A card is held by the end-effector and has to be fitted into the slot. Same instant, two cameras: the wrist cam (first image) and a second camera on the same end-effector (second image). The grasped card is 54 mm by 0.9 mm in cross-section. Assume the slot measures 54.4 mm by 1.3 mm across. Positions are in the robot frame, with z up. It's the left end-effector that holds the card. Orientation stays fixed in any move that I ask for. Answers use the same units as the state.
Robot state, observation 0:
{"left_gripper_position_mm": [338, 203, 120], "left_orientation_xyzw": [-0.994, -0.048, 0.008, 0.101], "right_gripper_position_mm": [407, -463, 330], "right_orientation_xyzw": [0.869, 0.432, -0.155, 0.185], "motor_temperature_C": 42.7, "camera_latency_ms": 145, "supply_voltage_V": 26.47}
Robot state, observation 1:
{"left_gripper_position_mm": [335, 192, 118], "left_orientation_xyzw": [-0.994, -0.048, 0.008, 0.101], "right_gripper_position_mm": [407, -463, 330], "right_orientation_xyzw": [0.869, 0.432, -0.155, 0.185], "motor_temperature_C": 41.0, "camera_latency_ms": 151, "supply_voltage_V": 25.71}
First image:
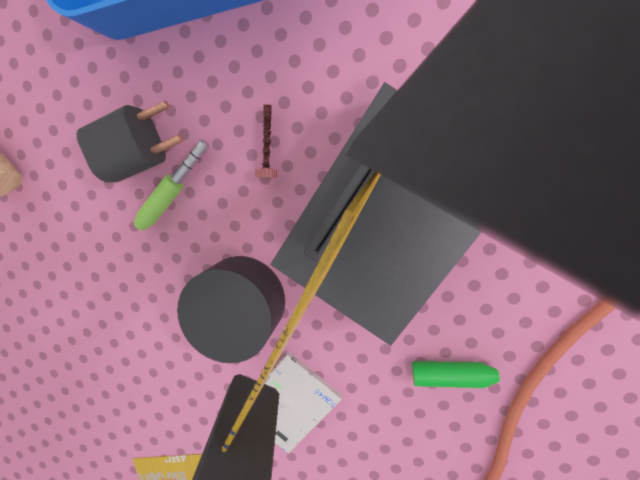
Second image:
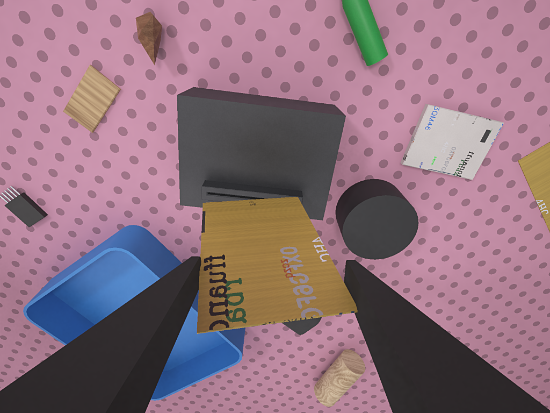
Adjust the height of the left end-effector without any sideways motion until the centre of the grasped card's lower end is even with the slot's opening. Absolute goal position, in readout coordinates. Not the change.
[335, 192, 105]
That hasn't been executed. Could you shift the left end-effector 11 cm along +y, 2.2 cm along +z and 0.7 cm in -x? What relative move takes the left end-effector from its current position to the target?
[-7, 110, 22]
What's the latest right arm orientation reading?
[0.869, 0.432, -0.155, 0.185]
